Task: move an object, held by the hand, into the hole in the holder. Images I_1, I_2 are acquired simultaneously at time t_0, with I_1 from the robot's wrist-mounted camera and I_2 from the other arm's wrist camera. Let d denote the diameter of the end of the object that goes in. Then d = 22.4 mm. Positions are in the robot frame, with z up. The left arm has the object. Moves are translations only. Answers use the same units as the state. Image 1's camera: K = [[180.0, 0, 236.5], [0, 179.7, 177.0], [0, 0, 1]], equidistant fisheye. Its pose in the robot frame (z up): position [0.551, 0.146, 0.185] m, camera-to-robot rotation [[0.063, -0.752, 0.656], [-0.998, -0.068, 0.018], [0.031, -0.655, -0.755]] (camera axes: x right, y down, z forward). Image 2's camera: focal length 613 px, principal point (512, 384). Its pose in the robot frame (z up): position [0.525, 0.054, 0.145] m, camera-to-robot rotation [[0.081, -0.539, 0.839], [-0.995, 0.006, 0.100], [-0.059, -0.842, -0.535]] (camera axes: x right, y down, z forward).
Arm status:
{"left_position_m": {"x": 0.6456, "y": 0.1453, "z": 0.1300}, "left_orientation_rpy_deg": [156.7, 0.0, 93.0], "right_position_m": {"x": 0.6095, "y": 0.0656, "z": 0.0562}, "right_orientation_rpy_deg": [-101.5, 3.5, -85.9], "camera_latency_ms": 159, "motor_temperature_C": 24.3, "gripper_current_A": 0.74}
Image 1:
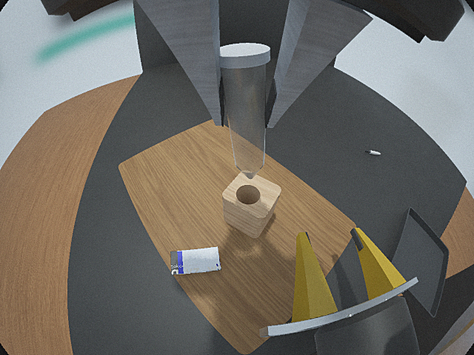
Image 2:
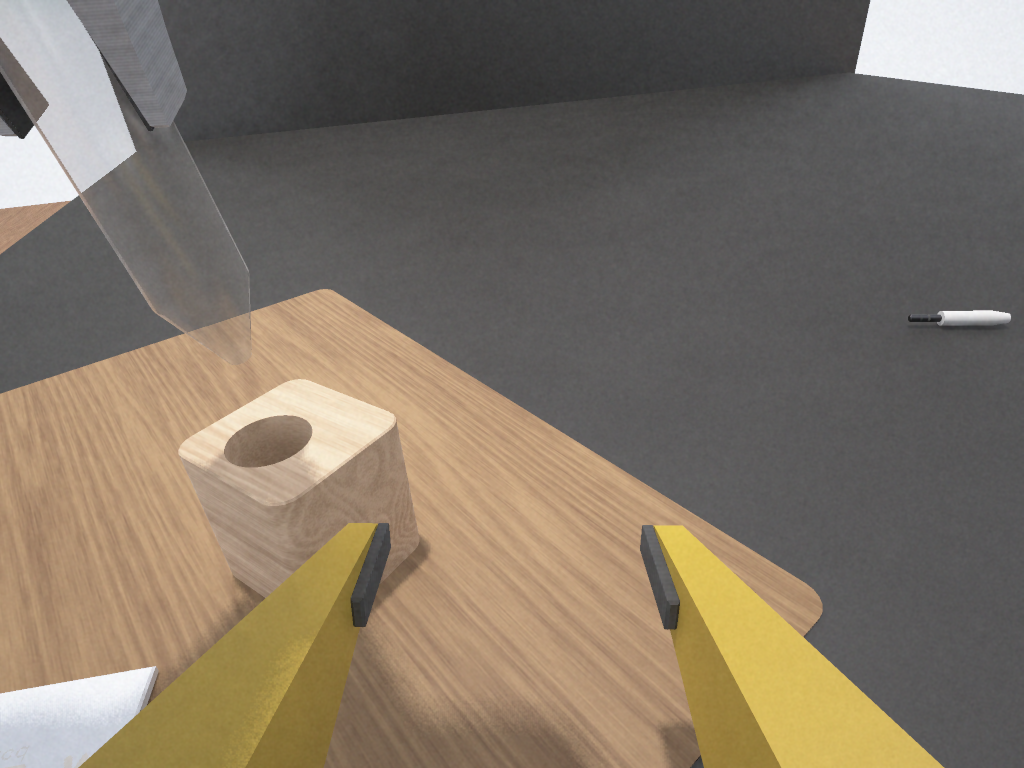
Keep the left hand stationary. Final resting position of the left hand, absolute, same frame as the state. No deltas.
{"x": 0.6456, "y": 0.1453, "z": 0.1300}
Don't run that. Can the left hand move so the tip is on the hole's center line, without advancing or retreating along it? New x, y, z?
{"x": 0.6457, "y": 0.1452, "z": 0.1300}
